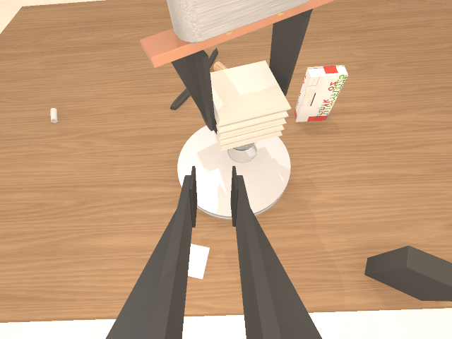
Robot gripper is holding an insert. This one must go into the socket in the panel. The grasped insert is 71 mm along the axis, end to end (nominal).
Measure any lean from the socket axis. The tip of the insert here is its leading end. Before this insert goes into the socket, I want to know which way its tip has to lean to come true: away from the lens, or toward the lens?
Toward the lens
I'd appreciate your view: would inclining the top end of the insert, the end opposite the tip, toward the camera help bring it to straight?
No
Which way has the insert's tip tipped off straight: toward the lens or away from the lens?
Away from the lens, by 2°.
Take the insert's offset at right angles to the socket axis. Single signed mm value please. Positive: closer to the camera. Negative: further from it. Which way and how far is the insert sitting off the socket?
6.6
